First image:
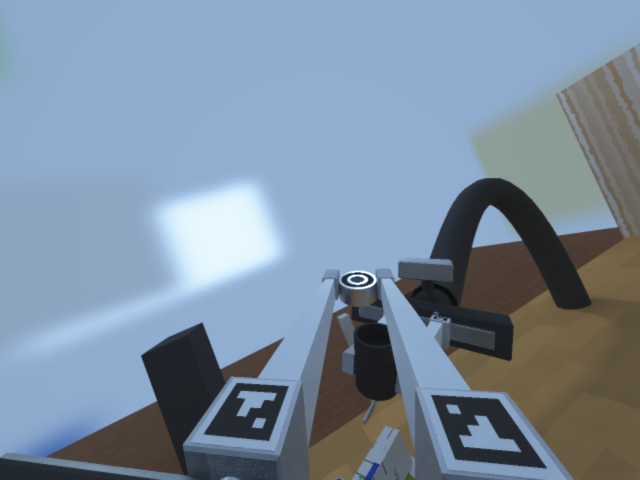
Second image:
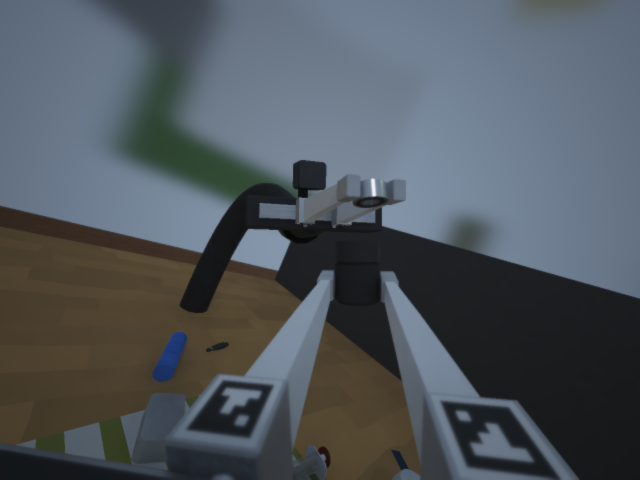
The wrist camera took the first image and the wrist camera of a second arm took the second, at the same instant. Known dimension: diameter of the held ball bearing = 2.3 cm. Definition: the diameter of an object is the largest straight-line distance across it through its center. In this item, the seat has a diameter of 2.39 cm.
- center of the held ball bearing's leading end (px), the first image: (358, 295)
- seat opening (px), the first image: (375, 334)
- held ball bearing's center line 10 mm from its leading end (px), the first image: (357, 281)
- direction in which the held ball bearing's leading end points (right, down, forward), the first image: [0.08, 0.95, 0.32]
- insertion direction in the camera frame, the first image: [0.06, 0.98, 0.19]
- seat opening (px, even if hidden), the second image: (356, 241)
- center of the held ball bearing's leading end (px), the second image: (370, 202)
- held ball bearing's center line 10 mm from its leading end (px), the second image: (369, 188)
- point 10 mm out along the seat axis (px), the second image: (356, 226)
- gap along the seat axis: 26.1 mm
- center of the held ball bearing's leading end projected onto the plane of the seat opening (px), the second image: (370, 242)
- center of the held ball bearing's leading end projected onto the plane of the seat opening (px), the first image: (359, 334)

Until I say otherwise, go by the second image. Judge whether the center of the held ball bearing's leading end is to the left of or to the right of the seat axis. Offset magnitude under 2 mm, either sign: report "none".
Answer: right

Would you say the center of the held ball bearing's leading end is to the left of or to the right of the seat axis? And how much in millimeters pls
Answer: 8.7 mm right

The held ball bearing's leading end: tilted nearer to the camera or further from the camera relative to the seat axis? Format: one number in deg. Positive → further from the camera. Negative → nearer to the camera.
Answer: -7

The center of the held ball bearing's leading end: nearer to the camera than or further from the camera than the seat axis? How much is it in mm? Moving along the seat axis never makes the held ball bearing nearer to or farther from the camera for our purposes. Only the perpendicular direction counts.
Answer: 5.3 mm further

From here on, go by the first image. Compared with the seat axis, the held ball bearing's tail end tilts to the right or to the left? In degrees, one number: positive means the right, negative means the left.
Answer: 0
